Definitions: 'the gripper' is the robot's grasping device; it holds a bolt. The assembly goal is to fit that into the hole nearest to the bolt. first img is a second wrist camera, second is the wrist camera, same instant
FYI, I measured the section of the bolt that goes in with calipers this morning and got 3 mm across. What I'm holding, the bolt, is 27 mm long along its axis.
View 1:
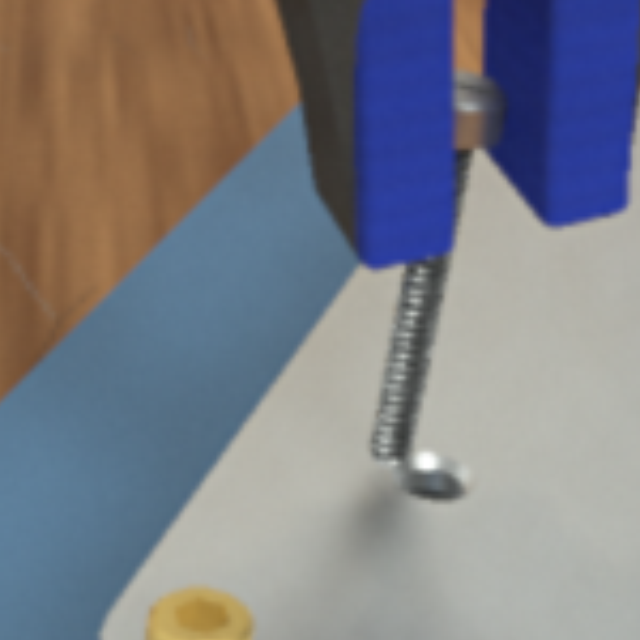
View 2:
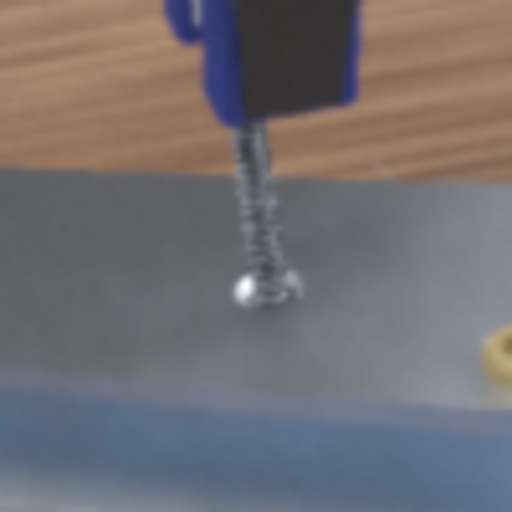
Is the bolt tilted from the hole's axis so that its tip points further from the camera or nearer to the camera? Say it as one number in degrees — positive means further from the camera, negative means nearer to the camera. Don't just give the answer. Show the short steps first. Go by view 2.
If it were straight, the bolt would be seen about 57° from end-on
It's seen about 59° from end-on
Its back end leans 59 - 57 = 2° further from the camera, so its tip points nearer to the camera
Answer: -2
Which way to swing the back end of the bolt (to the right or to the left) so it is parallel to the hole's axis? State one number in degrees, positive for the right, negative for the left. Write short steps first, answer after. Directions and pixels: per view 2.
Tip at x=270, y=294
10 mm back along its center line: x=255, y=183
If it were straight, that would be at x=250, y=185
The difference has a component of 5.2 px to the right
At about 13.07 px/mm, that's 5.2 / 13.07 = 0.4 mm
Its back end leans asin(0.4 / 10) = 2° that way, so its tip points to the left
Answer: -2
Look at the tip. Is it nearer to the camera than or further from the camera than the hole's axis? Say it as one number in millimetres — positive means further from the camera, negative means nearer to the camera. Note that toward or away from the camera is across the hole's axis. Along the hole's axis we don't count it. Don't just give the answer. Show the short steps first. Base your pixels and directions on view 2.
View 2: tip at x=270, y=294, hole at x=270, y=288
View 1: tip at x=389, y=456, hole at x=434, y=477
Let g be the gap along the axis, d the offset away from view 2's camera, and s the offset to the right in view 2
s ≈ -0.1 mm
In view 2 it looks -0.4 mm out along the axis: 0.84 g + 0.54 d = -0.4
In view 1 it looks -3.1 mm across the axis (right is positive): 0.97 d + 0.26 s = -3.1
Solving: g = 1.6 mm, d = -3.2 mm
Answer: -3.2
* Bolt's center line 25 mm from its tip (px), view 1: x=458, y=109
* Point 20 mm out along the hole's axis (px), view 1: x=480, y=204
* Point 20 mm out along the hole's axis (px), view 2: x=231, y=68
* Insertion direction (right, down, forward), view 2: [0.15, 0.89, 0.42]
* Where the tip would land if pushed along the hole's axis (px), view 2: x=272, y=310
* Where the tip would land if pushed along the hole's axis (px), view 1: x=386, y=475
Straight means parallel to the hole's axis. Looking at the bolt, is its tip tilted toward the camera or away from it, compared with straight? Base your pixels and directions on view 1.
away
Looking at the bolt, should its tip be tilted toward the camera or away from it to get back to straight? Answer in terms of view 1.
toward
